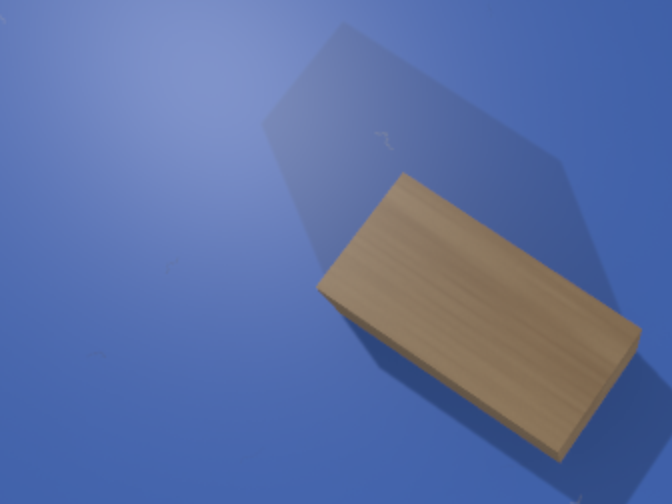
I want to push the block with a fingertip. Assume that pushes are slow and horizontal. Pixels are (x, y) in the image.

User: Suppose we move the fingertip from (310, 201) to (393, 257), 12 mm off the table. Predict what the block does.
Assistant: It slides along with almost no turn.
